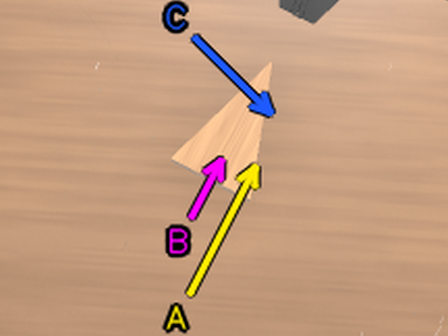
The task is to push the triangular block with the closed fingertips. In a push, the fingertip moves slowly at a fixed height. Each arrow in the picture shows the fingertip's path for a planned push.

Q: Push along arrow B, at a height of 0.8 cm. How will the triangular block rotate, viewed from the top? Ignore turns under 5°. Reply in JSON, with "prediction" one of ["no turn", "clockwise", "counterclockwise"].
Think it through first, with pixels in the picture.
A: The push goes from (191, 216) to (221, 160).
In the picture, it goes mostly up.
The center of mass is at (230, 141).
The push's line passes through the center of mass.
Pushing up, through the center of mass, slides it with almost no turn.
Answer: {"prediction": "no turn"}
